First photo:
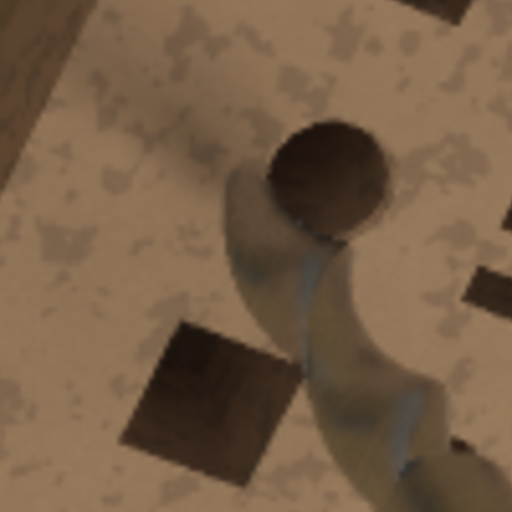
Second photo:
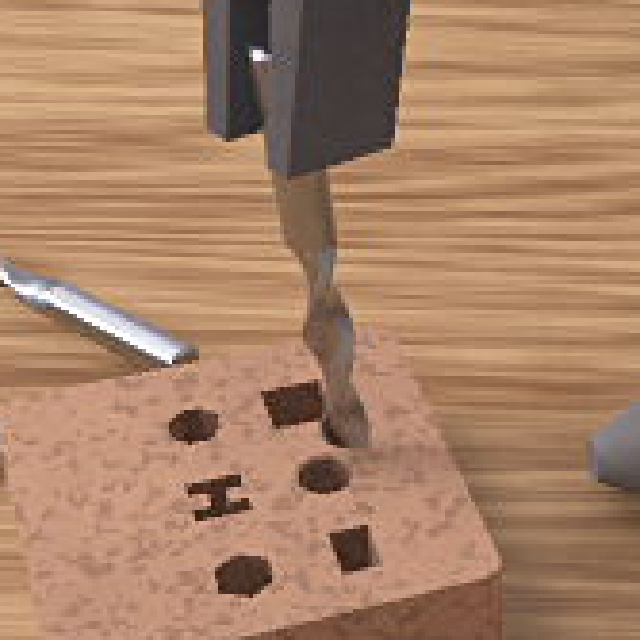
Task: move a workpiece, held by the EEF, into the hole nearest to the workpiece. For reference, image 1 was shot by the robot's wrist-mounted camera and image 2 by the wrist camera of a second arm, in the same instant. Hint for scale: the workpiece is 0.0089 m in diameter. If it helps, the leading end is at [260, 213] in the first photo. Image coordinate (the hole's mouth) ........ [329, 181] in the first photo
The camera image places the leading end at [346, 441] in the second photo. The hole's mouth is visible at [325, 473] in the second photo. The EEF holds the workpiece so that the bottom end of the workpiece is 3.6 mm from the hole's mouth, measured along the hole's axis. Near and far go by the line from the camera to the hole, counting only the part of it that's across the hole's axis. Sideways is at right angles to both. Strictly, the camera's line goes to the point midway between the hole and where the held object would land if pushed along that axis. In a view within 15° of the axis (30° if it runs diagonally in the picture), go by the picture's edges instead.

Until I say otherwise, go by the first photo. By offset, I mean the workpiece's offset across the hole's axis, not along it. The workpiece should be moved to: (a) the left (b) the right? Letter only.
b
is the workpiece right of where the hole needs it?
no
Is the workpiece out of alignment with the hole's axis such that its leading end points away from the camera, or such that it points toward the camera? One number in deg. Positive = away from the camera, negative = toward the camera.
-2.6
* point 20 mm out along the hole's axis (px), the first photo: [389, 289]
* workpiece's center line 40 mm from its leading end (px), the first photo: [418, 469]
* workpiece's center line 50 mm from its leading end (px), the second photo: [307, 217]
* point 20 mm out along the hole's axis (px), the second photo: [316, 389]
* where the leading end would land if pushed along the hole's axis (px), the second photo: [348, 455]
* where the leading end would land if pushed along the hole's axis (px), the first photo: [251, 195]
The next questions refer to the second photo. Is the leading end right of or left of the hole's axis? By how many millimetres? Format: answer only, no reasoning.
right, 4 mm
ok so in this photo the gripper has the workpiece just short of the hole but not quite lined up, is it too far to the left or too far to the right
too far to the right
